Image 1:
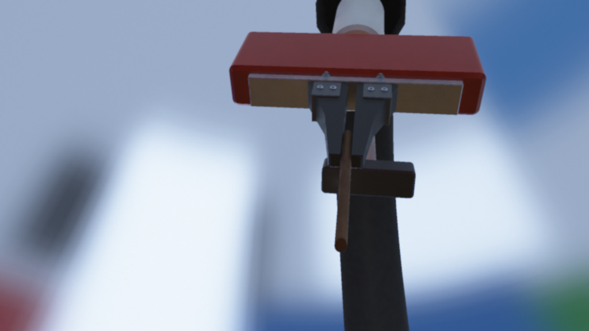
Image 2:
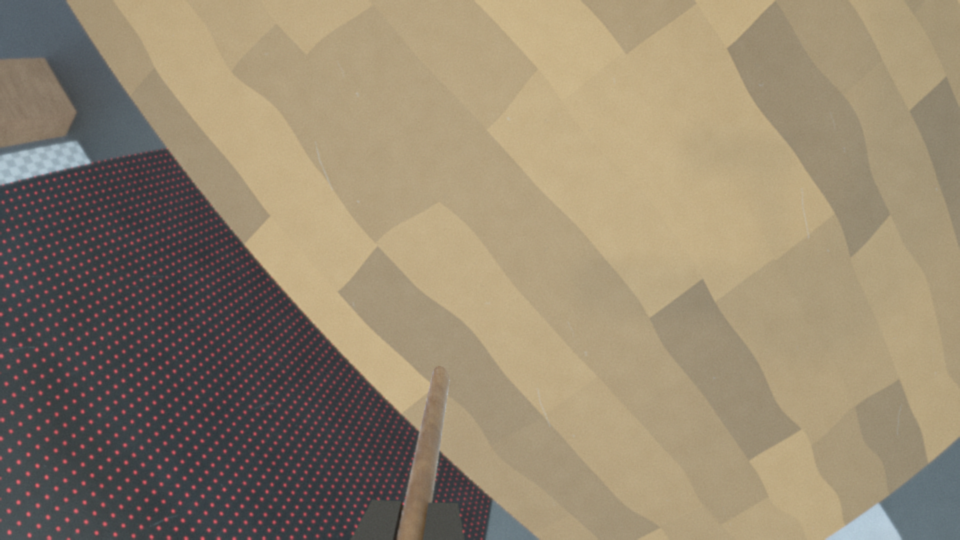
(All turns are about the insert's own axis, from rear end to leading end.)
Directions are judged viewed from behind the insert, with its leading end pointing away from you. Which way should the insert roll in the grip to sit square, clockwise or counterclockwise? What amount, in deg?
clockwise, 5 degrees
